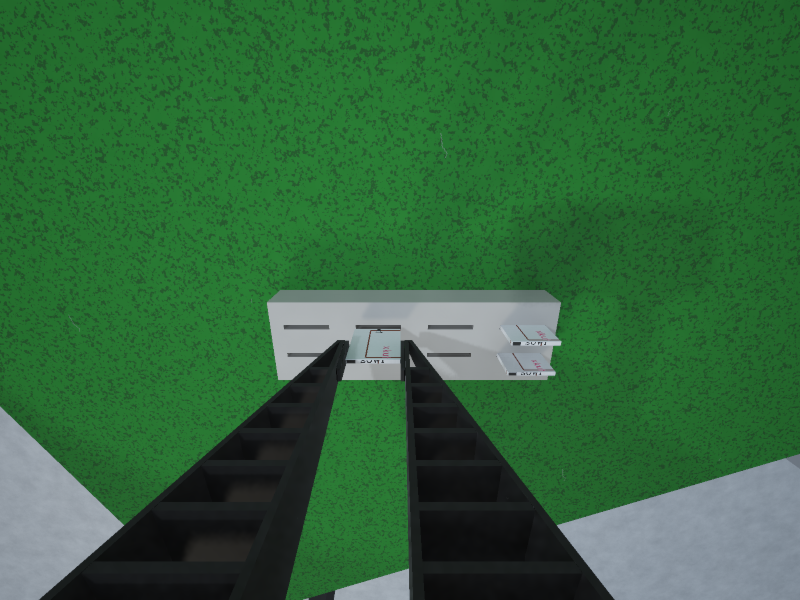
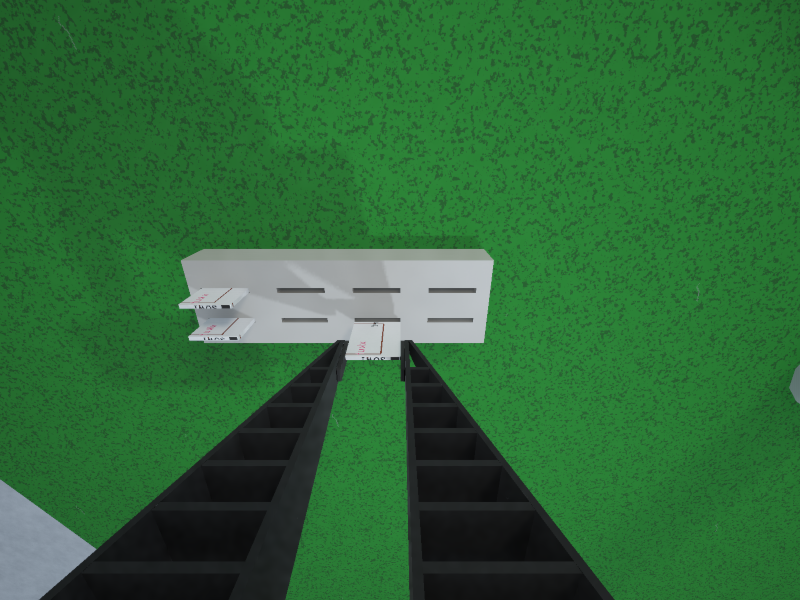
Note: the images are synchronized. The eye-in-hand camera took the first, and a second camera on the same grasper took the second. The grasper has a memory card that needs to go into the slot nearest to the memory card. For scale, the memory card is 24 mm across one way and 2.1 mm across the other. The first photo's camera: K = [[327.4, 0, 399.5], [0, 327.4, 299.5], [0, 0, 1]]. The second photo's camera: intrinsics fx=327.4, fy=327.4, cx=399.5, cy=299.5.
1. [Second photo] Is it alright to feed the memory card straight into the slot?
Yes. It's lined up and straight, so push it straight in.
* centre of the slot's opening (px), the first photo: [378, 327]
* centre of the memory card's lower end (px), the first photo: [377, 330]
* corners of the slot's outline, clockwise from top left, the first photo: [355, 324], [401, 324], [401, 329], [355, 329]
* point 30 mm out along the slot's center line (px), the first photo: [374, 354]
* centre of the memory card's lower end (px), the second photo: [377, 323]
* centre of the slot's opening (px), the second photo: [377, 320]
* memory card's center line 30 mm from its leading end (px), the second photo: [373, 355]
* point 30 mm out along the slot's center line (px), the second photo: [373, 350]
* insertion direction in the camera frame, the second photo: [0.00, -0.41, 0.91]
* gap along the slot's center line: 4.0 mm
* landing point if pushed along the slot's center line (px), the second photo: [377, 319]
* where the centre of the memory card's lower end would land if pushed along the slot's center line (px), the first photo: [378, 327]
